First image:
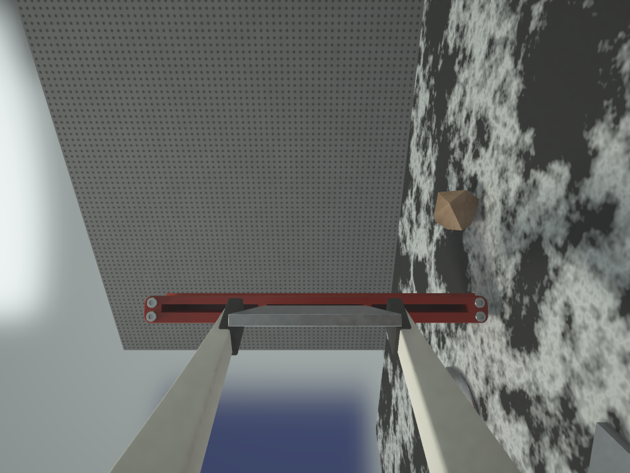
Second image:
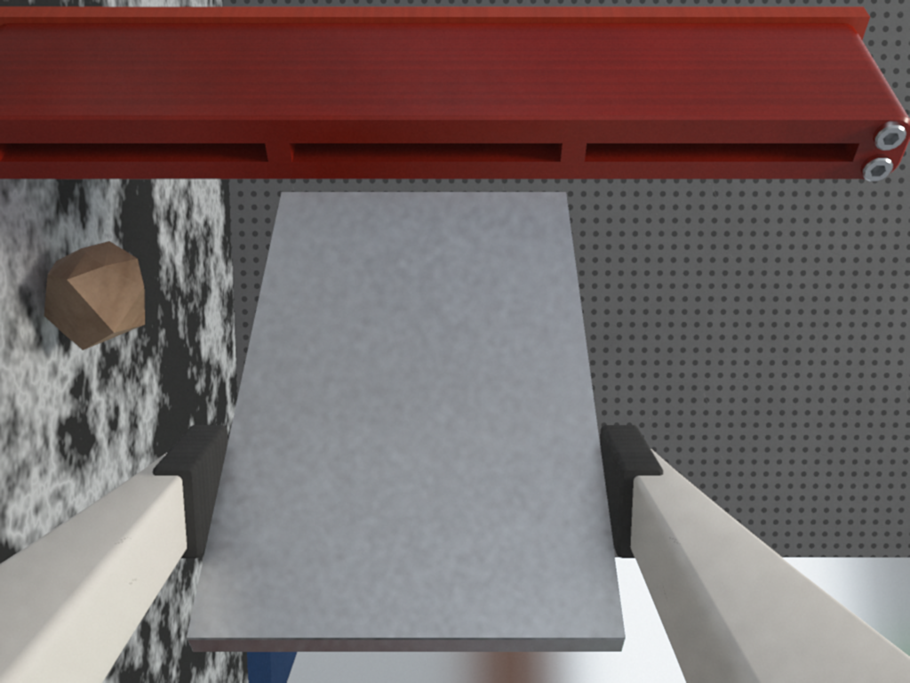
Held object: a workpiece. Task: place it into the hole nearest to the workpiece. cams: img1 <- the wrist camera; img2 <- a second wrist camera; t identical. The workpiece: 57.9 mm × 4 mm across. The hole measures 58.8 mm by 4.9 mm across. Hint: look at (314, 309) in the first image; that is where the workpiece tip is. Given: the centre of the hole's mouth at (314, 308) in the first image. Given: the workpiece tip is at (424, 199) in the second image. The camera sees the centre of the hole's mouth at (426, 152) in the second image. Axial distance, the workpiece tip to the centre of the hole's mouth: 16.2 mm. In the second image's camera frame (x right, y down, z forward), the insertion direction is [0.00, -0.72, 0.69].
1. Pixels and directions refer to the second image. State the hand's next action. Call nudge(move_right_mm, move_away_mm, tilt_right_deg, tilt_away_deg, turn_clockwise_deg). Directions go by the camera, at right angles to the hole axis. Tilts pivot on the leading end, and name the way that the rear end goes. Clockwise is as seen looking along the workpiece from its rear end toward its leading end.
nudge(0.1, -0.2, 0, 0, 0)
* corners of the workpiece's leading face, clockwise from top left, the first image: (264, 305), (365, 305), (365, 312), (264, 312)
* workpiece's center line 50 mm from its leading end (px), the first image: (314, 313)
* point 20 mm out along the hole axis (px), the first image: (314, 309)
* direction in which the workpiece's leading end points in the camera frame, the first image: [0.00, 0.14, 0.99]
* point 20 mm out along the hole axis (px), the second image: (423, 210)
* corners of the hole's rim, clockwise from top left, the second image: (289, 143), (562, 143), (560, 161), (292, 161)
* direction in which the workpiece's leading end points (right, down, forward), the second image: [0.00, -0.72, 0.69]
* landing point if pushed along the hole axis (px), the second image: (425, 153)
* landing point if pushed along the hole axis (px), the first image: (314, 307)
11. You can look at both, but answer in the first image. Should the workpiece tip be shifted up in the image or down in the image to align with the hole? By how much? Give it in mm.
0 mm
